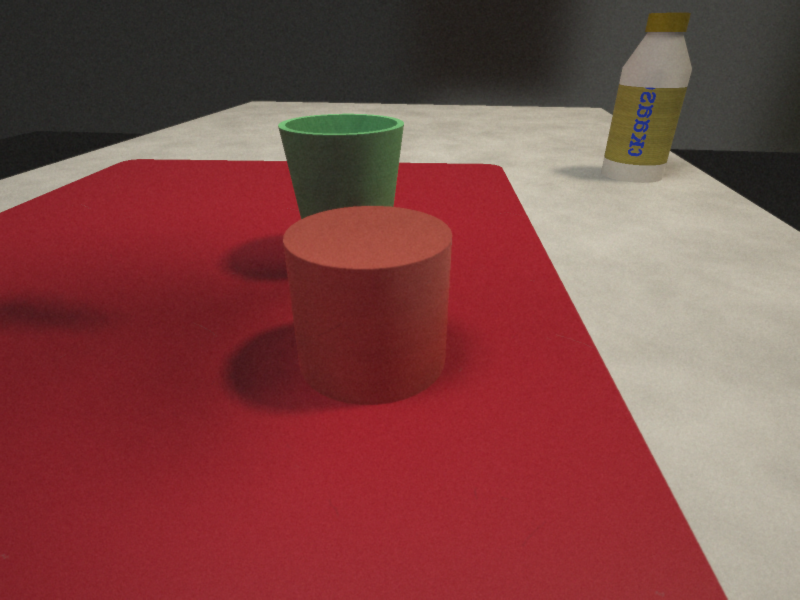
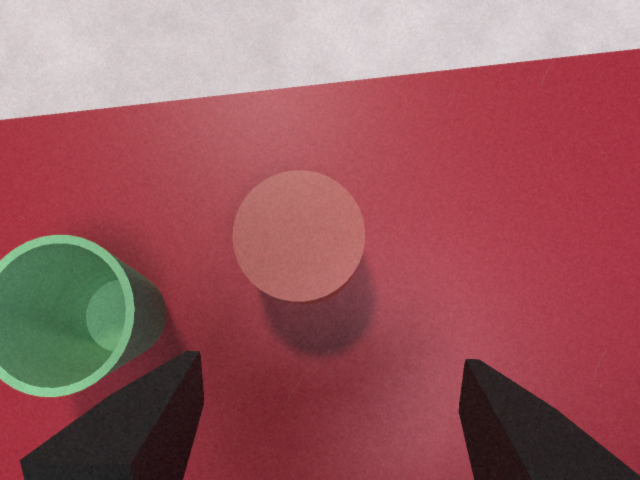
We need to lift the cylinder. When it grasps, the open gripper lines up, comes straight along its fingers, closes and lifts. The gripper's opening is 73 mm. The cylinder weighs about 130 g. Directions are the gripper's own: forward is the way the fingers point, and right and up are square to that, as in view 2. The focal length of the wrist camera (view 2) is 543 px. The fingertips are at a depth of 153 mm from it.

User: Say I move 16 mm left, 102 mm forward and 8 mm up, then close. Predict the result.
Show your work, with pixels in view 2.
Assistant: Open fingertips: (219, 224) and (380, 228)
Their height above the table: 51 mm
Way in: clear.
The fingers overlap it by 8 mm from their tips.
Width at the pads: 58 mm
Once gripped, the pads press on it head-on.
Weight: about 130 g
Center of mass: (302, 243)
The pads can hold that.
Answer: It's held firmly, and lifts cleanly.

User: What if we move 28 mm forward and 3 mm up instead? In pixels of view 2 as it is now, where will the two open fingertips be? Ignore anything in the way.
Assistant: (221, 318) and (444, 324)

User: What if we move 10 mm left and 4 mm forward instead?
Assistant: (173, 366) and (424, 374)
